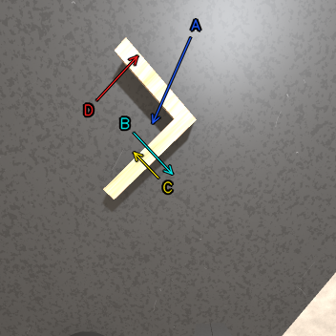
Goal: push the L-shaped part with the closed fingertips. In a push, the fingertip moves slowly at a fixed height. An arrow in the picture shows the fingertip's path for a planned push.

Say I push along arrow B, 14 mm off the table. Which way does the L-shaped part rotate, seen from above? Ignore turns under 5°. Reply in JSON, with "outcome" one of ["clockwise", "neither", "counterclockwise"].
{"outcome": "counterclockwise"}
